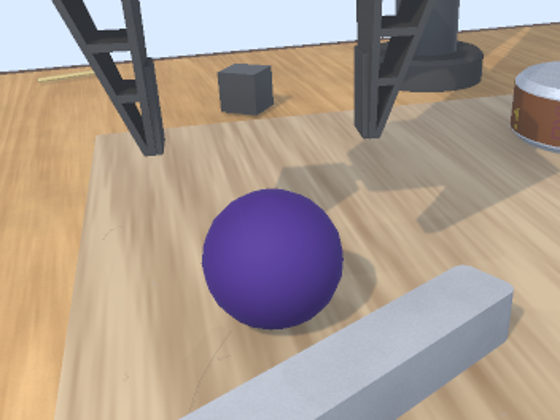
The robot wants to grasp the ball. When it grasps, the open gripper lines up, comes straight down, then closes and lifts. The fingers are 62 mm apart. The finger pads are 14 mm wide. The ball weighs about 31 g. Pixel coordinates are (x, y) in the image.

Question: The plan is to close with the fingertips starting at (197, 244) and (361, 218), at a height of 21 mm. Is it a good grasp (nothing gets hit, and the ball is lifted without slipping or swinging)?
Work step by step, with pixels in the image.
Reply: Way in: clear.
The fingers overlap it by 18 mm from their tips.
They only catch its edge, so the first finger pushes it aside.
Answer: No.
